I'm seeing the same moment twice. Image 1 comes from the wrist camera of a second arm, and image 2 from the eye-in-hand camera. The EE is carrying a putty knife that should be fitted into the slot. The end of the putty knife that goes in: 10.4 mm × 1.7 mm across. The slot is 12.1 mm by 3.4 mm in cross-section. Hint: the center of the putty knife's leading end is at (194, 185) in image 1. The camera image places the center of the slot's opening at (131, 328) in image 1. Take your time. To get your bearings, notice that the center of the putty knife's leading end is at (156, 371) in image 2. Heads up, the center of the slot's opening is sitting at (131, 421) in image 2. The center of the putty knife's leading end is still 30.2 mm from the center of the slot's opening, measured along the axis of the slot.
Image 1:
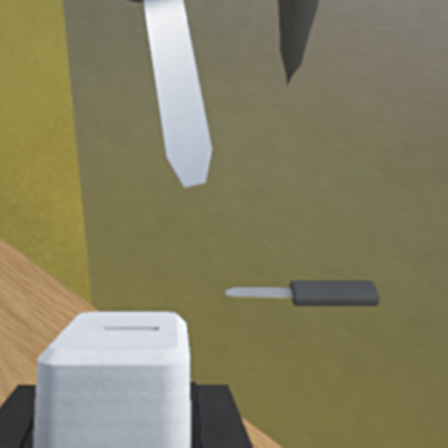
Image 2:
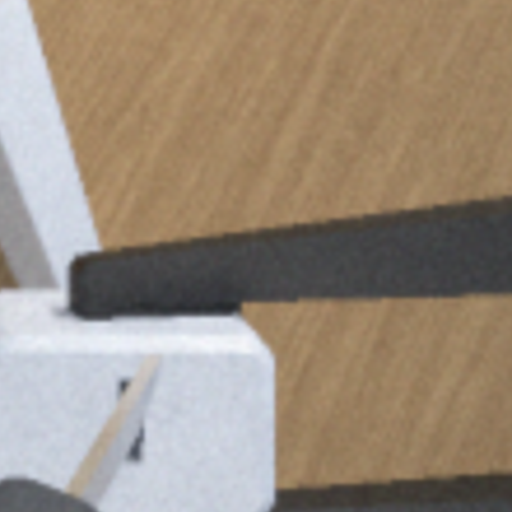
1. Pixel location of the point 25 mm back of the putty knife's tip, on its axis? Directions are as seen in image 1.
(178, 90)
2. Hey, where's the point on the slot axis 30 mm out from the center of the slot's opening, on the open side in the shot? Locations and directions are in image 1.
(133, 186)
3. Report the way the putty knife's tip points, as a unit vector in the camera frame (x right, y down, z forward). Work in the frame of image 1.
[0.14, 0.86, -0.49]
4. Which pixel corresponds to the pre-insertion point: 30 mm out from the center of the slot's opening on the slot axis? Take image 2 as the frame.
(155, 480)
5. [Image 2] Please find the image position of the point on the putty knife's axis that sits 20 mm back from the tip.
(121, 431)
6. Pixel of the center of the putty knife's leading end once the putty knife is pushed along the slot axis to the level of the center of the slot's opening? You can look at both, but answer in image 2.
(131, 325)
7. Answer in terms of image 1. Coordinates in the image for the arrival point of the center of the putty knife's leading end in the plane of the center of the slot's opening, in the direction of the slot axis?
(195, 328)
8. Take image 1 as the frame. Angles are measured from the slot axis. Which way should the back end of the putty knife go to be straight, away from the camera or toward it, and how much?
Toward the camera, 19 degrees.
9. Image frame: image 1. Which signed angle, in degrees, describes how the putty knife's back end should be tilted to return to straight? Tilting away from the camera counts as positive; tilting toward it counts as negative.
-19°
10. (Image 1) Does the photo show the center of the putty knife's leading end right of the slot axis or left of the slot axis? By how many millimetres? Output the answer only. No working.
13.9 mm right
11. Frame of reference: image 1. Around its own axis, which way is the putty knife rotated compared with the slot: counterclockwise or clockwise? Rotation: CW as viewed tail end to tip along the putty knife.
Clockwise
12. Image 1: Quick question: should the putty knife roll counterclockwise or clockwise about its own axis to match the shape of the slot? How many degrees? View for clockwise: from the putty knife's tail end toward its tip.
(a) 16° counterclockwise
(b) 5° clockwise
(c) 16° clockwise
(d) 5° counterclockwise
a
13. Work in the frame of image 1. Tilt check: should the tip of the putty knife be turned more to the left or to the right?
left
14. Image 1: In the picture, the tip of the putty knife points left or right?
right
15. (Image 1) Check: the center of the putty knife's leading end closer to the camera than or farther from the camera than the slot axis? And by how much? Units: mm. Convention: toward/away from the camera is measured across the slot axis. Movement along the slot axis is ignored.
0.3 mm closer
